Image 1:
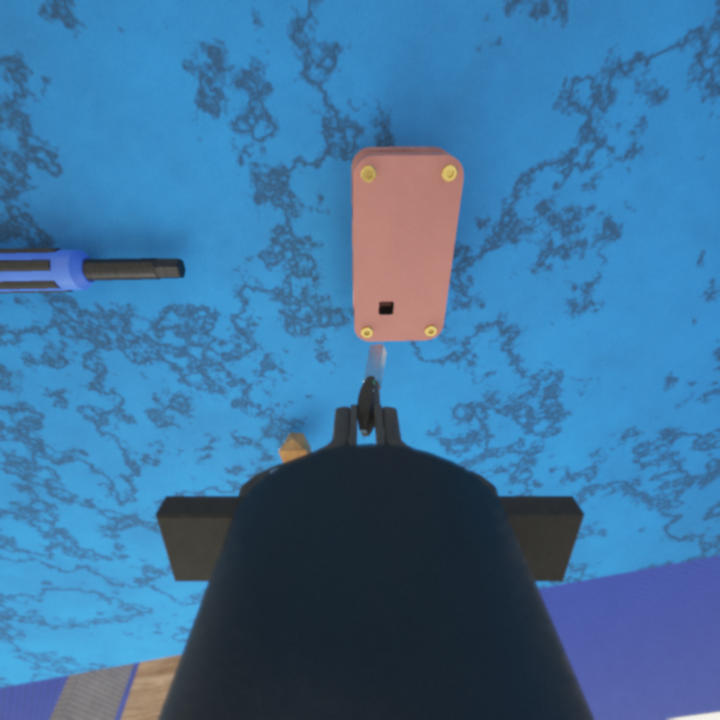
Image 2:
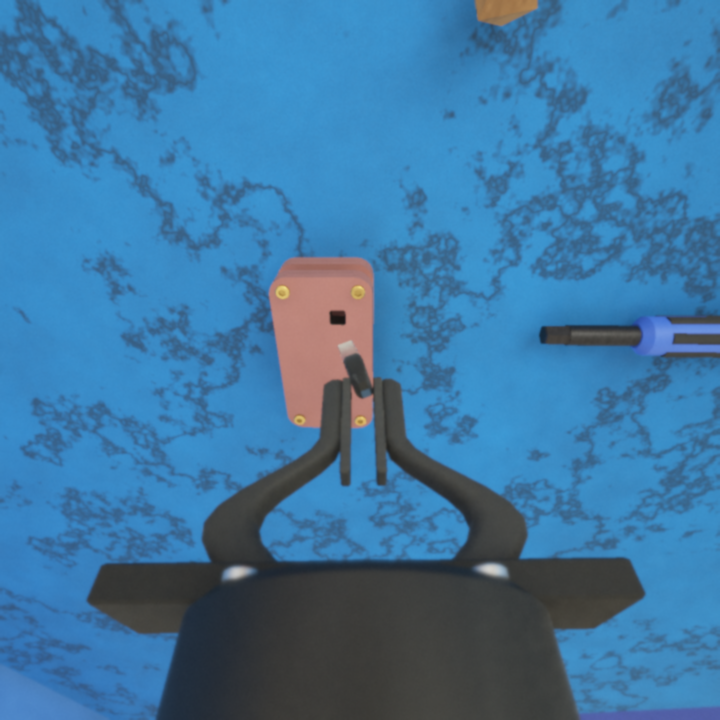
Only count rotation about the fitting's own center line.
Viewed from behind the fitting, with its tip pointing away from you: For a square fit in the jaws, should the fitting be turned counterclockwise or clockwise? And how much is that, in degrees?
Clockwise, 18 deg
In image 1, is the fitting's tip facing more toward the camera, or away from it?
Away
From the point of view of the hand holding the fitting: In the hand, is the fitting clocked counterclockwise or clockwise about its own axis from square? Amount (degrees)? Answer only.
Counterclockwise, 18 deg
